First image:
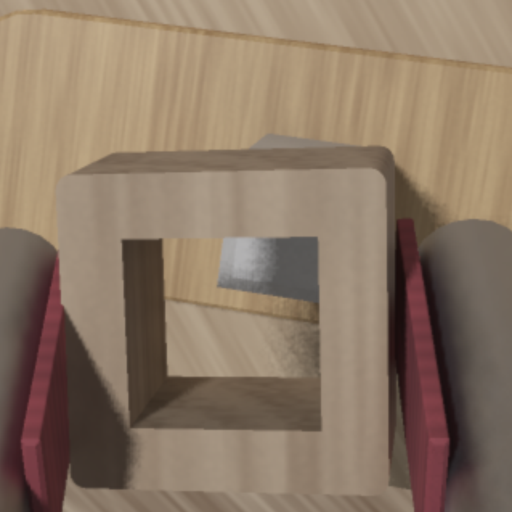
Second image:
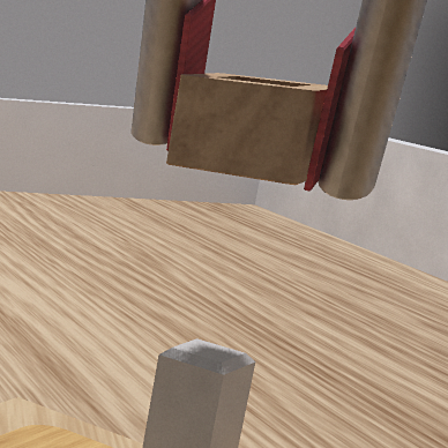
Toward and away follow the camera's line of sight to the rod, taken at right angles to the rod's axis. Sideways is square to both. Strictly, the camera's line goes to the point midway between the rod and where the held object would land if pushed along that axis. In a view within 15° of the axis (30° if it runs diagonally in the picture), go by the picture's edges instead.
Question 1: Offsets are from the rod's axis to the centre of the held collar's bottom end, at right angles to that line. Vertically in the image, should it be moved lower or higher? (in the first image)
Lower
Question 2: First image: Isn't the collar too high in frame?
Yes
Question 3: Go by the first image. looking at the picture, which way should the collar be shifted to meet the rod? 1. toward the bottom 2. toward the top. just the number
1
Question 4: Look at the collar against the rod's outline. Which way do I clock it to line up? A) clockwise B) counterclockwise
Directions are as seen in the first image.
A
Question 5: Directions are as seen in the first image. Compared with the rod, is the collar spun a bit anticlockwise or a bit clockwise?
anticlockwise
